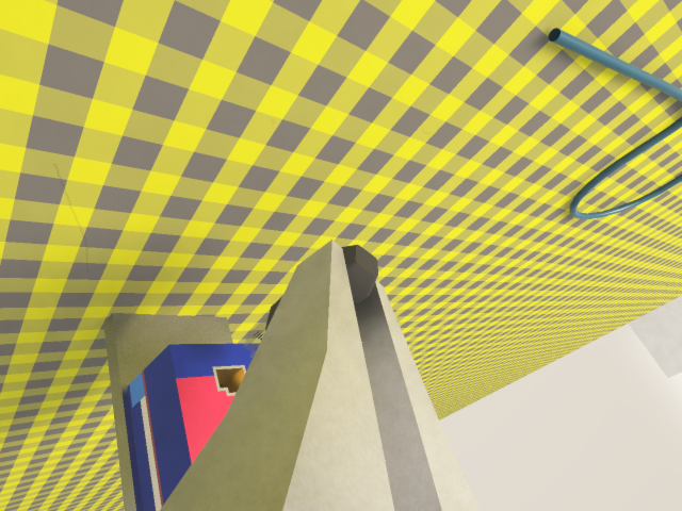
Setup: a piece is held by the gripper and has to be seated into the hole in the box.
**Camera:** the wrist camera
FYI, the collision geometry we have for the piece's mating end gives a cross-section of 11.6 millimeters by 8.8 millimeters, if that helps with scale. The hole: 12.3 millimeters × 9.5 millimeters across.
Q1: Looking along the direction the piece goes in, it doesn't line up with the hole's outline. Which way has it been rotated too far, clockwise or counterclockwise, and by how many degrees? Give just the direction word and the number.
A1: clockwise 32
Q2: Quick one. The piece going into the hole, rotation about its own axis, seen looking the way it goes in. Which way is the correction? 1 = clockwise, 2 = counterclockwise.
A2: 2
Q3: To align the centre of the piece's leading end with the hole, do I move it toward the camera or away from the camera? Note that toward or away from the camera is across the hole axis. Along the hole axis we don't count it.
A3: toward
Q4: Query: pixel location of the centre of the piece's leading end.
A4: (258, 348)
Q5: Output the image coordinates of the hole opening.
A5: (231, 377)
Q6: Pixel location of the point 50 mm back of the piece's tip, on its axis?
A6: (351, 272)
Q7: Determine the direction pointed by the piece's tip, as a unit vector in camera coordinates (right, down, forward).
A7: [-0.66, 0.56, 0.50]
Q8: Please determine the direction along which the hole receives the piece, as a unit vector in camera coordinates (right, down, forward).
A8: [-0.66, 0.56, 0.50]
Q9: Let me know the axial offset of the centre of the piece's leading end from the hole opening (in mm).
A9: 19.4 mm
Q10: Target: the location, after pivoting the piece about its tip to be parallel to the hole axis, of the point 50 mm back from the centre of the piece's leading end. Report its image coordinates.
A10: (351, 272)
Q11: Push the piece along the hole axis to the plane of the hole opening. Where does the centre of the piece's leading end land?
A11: (230, 371)
